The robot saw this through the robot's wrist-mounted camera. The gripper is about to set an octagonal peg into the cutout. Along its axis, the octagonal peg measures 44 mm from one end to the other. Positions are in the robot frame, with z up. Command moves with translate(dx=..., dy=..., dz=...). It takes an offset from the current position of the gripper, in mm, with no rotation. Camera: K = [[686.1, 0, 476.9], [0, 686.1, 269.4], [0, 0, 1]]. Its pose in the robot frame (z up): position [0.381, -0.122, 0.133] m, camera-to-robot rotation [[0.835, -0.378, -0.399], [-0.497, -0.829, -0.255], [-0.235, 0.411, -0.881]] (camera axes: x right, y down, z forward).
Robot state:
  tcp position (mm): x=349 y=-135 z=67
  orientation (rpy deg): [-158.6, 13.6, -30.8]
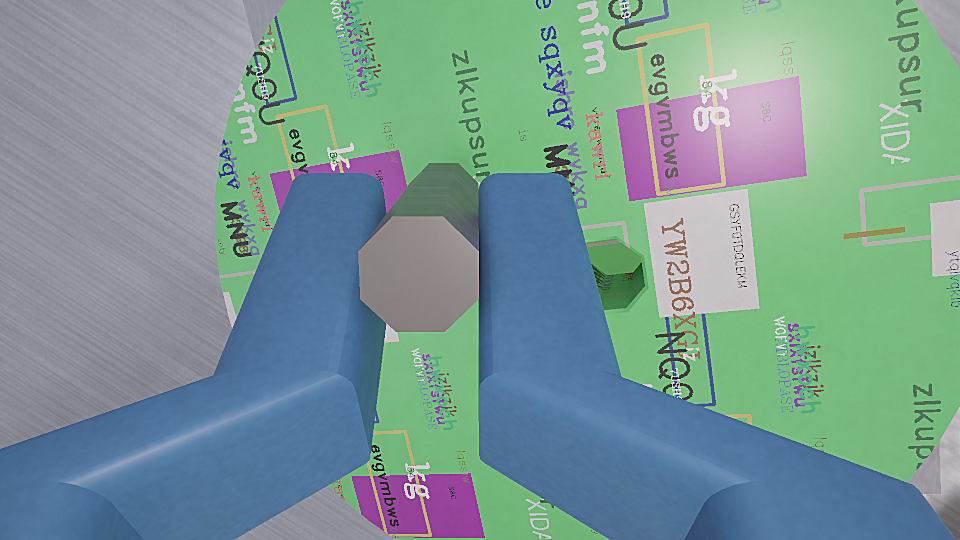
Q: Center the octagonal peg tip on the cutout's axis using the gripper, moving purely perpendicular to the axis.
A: translate(dx=15, dy=-21, dz=2)
